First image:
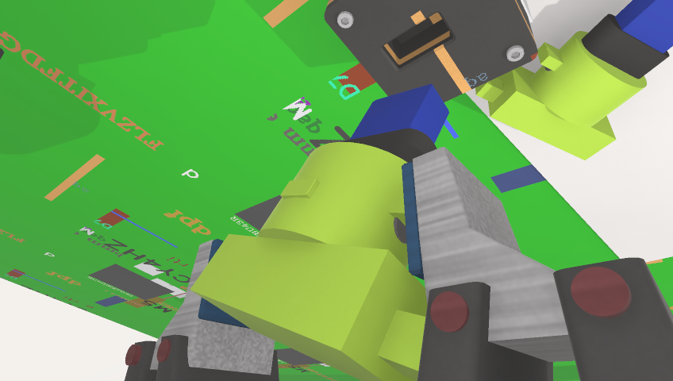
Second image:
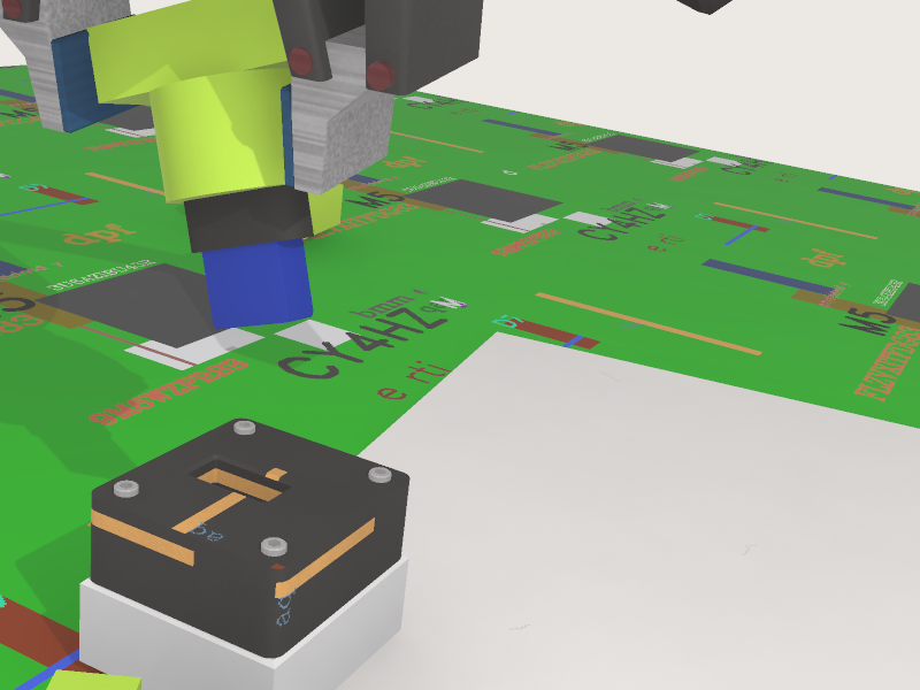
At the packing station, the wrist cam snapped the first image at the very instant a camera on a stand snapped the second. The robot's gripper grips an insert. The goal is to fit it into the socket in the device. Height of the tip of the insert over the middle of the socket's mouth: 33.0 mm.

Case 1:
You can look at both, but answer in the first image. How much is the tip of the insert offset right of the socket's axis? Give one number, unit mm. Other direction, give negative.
-1
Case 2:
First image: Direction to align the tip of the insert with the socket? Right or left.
Right
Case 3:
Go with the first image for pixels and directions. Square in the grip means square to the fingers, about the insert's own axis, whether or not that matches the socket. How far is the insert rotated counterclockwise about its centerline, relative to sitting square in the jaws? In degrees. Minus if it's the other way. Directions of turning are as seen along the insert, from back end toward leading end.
-1
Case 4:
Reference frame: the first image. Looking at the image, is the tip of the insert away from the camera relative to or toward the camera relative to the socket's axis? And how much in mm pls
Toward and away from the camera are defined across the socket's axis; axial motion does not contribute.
Toward, 4 mm
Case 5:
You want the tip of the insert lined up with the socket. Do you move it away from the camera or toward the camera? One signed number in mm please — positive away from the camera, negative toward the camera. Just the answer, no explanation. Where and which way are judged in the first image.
4
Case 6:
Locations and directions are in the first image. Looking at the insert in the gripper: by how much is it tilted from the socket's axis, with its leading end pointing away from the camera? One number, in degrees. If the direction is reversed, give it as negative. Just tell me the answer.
-6
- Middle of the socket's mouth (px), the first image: (416, 43)
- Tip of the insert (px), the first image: (410, 104)
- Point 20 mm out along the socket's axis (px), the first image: (415, 84)
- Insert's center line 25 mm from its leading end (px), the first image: (367, 182)
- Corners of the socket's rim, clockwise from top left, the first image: (381, 48), (437, 12), (454, 39), (398, 70)
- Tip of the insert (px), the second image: (263, 323)
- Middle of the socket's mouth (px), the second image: (239, 477)
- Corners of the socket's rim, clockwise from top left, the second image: (185, 471), (216, 455), (292, 483), (263, 501)
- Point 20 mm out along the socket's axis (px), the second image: (244, 387)
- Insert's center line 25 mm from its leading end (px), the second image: (244, 196)
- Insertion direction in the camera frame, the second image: [-0.12, 0.93, 0.34]
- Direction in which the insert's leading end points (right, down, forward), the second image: [0.13, 0.99, 0.10]
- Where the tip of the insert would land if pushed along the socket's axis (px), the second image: (254, 473)
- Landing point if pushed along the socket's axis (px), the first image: (414, 32)
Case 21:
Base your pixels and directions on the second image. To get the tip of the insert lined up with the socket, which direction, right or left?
Left
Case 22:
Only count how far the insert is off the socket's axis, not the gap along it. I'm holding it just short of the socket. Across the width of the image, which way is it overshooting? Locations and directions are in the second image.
To the right.
